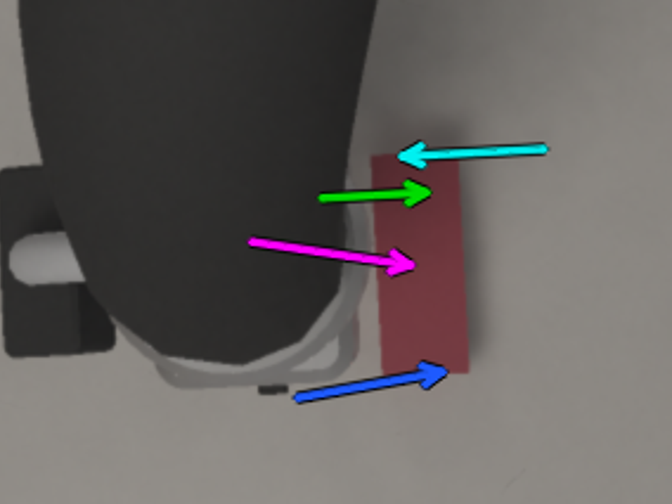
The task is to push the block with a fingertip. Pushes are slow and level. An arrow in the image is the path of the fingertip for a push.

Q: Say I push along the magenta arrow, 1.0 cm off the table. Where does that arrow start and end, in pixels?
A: From [252, 241] to [410, 265]

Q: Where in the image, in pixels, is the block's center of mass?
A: [420, 264]

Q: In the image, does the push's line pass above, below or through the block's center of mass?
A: Through it

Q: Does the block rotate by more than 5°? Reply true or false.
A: false
